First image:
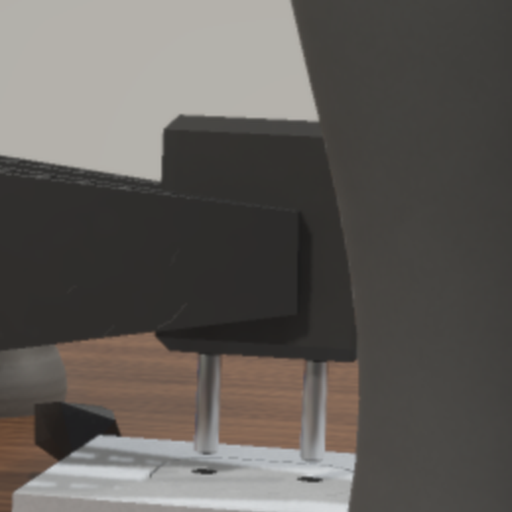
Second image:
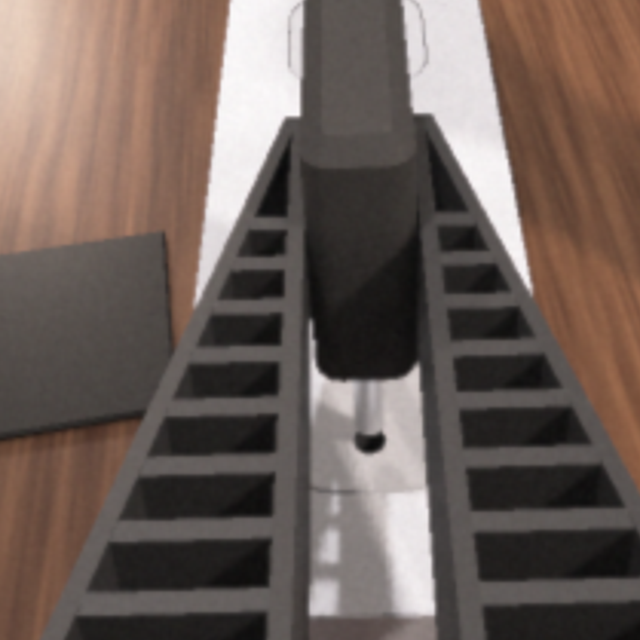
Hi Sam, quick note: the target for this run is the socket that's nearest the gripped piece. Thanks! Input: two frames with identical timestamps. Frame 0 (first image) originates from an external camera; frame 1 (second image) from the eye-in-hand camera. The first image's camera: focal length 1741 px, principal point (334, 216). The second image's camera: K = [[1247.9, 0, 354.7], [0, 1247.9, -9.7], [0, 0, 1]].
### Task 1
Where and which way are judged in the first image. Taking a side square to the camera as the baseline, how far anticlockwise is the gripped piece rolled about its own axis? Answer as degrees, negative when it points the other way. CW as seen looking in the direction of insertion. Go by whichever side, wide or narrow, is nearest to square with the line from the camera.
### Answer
-8.6

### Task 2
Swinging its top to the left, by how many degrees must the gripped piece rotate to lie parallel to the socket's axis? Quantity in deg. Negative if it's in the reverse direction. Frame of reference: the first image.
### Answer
-0.1

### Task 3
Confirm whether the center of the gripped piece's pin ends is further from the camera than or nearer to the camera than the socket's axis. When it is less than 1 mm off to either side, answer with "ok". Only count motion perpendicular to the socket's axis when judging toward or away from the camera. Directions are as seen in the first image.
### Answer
ok
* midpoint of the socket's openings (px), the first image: (256, 475)
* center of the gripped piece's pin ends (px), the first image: (258, 456)
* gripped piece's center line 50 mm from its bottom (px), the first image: (271, 174)
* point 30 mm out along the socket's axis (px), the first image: (265, 307)
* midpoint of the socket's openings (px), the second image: (368, 387)
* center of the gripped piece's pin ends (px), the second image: (367, 371)
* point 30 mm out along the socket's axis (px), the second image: (362, 243)
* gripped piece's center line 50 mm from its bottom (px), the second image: (356, 110)
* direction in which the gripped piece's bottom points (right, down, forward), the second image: [0.03, 0.84, 0.55]
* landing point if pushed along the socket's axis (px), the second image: (368, 386)
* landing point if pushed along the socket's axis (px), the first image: (257, 475)
